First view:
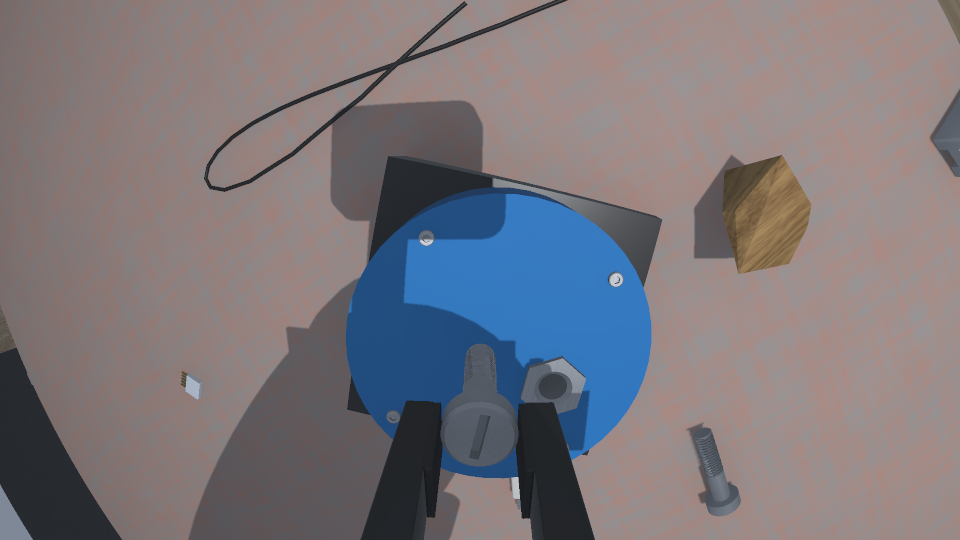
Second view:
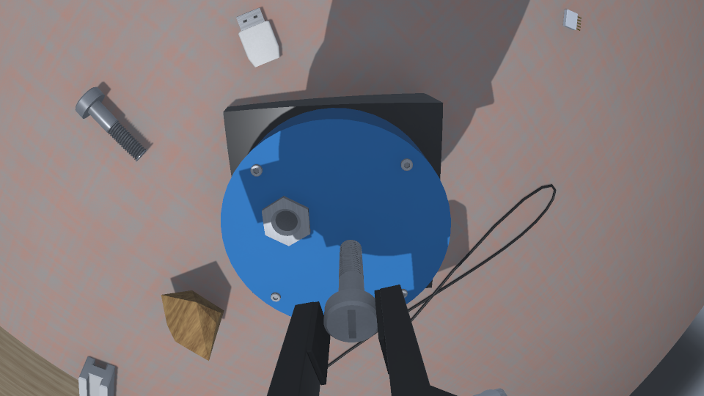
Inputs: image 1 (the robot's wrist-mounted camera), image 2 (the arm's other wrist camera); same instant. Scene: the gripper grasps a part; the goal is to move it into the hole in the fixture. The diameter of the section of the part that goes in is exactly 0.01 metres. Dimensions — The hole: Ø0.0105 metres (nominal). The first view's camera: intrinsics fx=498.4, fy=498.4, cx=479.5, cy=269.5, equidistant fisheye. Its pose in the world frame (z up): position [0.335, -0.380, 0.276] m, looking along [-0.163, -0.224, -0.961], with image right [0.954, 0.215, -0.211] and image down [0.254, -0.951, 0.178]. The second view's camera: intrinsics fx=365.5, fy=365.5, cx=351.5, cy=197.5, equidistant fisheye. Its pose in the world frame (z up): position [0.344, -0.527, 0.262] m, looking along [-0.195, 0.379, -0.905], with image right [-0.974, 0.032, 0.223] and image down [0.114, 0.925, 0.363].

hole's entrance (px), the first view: (553, 388)
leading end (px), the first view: (480, 356)
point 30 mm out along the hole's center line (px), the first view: (565, 432)
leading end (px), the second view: (350, 248)
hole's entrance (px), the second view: (285, 222)
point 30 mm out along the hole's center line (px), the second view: (274, 256)
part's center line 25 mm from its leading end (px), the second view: (351, 280)
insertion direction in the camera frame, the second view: [-0.01, -0.38, 0.93]
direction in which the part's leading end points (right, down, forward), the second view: [-0.01, -0.38, 0.93]
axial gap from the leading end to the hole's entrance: 7.6 mm
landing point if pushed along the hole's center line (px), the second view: (350, 240)
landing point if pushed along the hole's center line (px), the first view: (480, 347)

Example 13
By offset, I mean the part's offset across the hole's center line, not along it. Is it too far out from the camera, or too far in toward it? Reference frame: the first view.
Too far in toward the camera, 20.6 mm.
